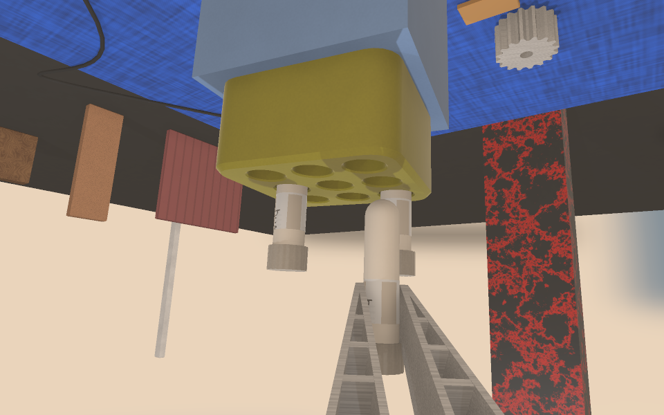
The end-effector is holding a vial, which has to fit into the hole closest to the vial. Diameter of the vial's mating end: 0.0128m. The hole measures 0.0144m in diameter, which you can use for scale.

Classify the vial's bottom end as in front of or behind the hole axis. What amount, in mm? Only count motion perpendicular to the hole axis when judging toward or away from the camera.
0 mm
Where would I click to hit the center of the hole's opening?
(381, 182)
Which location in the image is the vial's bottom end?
(382, 199)
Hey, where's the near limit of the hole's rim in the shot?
(382, 176)
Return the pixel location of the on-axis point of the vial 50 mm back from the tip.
(380, 340)
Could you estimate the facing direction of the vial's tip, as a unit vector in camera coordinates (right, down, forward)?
[0.04, -0.98, 0.21]
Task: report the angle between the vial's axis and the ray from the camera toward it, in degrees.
77°
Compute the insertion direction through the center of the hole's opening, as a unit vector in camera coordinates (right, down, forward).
[0.04, -0.98, 0.21]
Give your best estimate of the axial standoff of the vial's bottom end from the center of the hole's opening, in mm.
7 mm
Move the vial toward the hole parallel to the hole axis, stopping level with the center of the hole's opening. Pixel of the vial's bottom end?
(382, 182)
